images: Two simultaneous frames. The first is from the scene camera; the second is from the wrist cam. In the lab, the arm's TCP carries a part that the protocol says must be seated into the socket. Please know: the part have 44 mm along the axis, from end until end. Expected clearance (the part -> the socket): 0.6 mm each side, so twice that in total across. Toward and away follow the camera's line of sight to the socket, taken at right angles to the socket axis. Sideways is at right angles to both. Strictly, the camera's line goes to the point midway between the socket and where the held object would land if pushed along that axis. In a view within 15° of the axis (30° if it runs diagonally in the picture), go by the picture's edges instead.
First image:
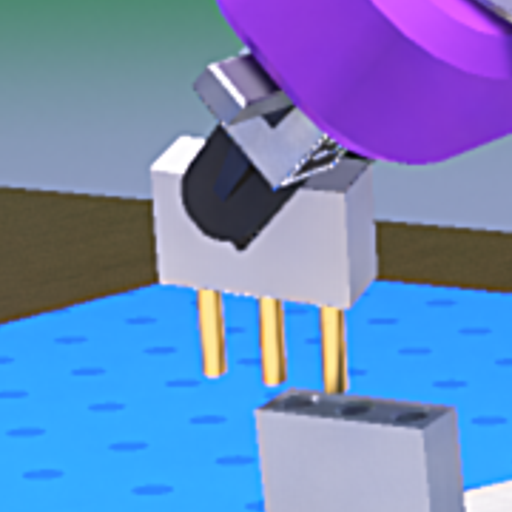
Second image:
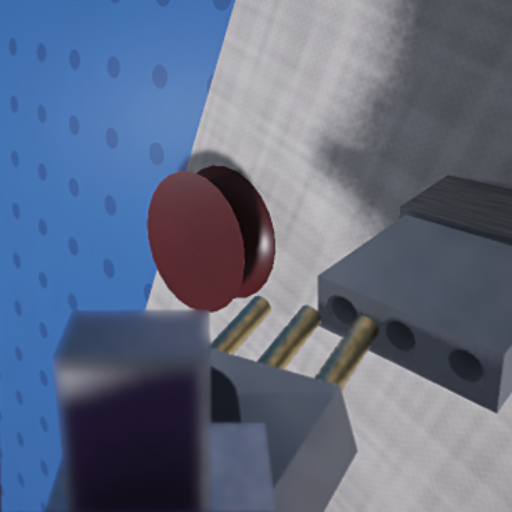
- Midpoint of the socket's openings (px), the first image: (355,407)
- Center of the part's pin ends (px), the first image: (274,379)
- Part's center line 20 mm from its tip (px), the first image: (268,283)
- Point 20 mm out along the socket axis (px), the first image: (344,303)
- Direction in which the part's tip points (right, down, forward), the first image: [0.00, 0.93, 0.38]
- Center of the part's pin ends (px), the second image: (310,315)
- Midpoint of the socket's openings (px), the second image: (398,337)
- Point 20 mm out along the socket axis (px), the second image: (335,397)
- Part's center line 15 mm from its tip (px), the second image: (270,365)
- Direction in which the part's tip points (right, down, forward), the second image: [0.60, -0.41, 0.68]
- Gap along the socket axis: 4.1 mm
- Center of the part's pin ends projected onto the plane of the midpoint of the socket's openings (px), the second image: (322,306)
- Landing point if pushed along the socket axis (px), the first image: (276,400)
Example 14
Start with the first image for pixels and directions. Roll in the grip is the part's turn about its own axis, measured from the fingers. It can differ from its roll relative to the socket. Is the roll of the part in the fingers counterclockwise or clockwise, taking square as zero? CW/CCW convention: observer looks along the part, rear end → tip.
Counterclockwise
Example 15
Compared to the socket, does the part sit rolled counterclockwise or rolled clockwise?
Counterclockwise
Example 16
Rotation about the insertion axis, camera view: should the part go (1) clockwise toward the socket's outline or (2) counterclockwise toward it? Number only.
1
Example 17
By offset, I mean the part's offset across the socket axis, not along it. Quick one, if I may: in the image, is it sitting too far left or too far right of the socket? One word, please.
left
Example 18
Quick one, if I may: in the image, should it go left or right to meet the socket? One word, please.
right
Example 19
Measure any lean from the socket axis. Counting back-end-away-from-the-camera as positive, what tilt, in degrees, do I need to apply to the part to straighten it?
10 degrees
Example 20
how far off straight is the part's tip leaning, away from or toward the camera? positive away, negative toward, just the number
+10°
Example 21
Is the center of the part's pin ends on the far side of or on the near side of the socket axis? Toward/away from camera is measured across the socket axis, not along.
Far side
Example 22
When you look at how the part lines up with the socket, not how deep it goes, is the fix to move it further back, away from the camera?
No
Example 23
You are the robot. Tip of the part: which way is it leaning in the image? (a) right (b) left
b
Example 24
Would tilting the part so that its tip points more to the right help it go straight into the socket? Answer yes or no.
yes
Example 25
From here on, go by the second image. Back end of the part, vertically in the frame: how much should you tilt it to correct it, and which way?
11°, up
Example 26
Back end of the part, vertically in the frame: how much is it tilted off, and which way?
11°, down
